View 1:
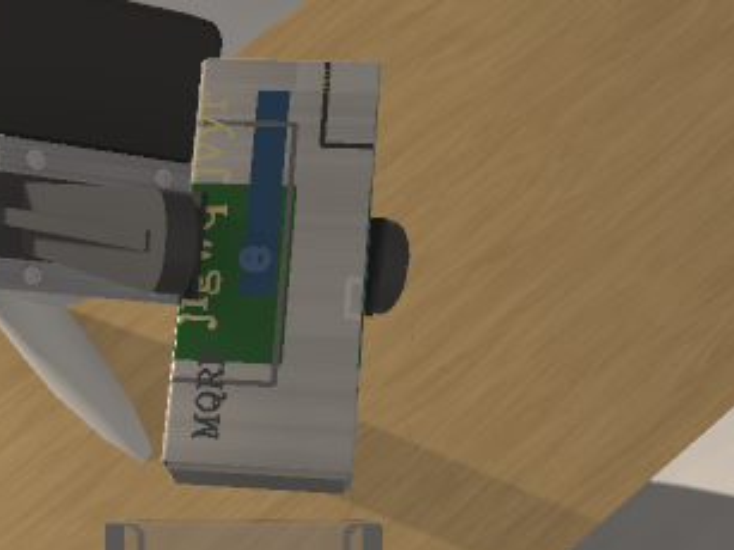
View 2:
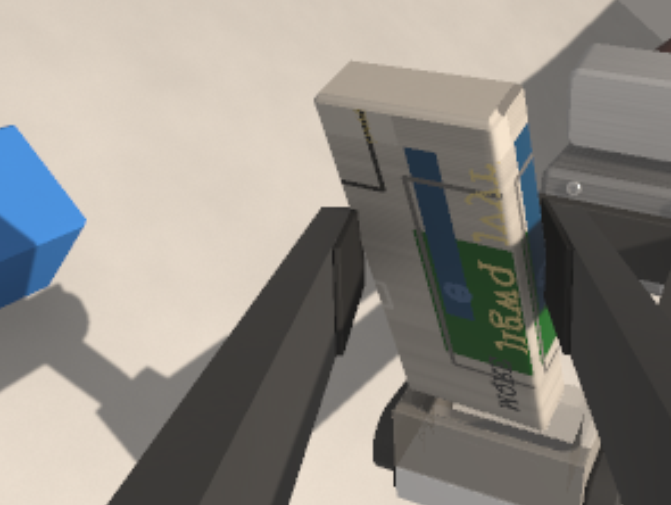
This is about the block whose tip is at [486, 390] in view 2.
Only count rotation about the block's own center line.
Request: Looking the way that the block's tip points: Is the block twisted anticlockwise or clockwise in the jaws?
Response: Clockwise
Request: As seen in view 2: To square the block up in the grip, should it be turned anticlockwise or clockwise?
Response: Anticlockwise
